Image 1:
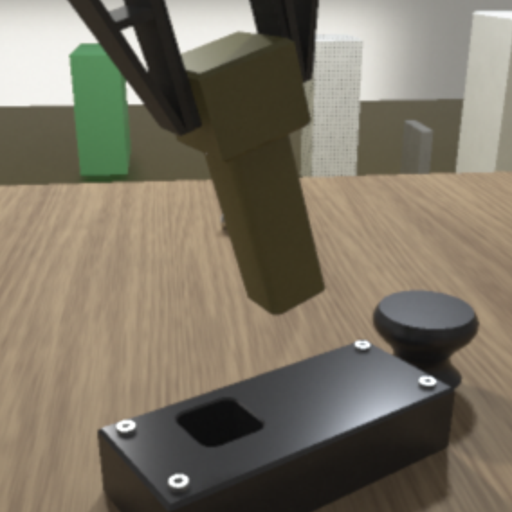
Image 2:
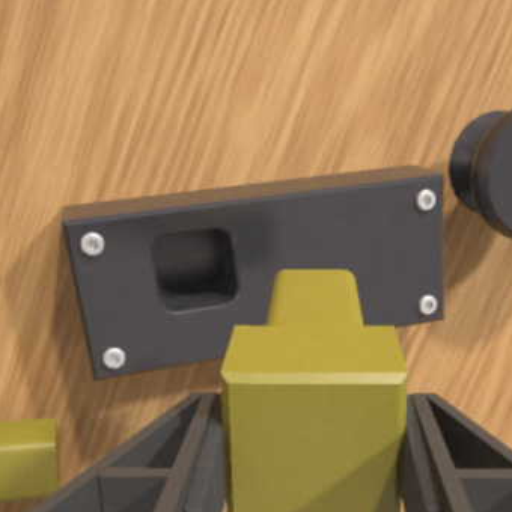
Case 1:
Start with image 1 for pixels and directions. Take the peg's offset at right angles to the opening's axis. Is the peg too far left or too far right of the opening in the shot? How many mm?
Right, 16.7 mm
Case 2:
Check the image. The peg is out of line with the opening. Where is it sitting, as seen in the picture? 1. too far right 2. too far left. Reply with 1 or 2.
1
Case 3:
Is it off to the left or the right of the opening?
right
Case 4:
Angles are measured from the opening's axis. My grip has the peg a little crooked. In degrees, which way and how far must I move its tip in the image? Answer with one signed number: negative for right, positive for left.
14°
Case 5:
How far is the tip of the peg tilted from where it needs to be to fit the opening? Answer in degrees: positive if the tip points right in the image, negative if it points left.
+14°
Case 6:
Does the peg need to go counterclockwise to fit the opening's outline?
Yes
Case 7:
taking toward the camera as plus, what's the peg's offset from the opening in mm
-8.7 mm
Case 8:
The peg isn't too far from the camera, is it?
Yes, it is.
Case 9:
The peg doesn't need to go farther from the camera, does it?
No, it doesn't.
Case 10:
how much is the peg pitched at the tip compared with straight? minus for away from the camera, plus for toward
-8°
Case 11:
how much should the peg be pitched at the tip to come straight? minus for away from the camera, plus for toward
+8°
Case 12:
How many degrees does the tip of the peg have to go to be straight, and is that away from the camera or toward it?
8°, toward the camera
